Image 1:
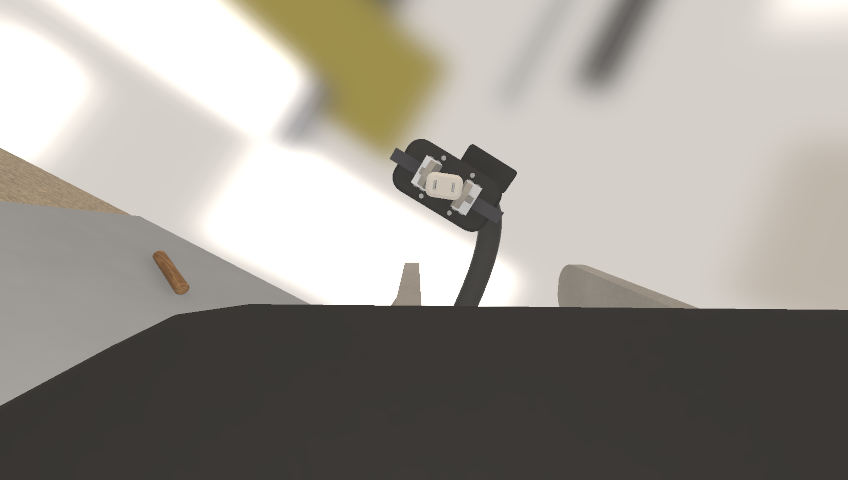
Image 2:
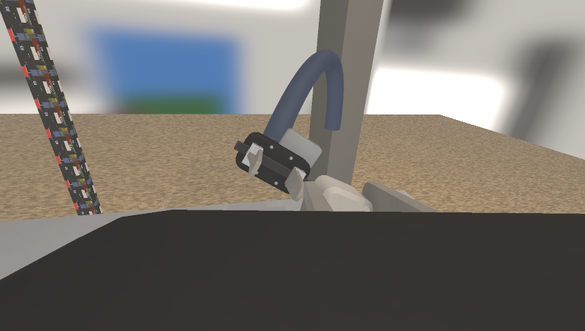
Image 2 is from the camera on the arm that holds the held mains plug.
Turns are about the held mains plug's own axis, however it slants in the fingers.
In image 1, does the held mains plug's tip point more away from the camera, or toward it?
Toward
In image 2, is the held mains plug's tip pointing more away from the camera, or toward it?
Away
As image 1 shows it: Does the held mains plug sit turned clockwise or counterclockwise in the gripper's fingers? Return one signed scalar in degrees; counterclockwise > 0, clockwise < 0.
22
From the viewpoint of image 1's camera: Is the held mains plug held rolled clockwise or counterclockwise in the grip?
Counterclockwise
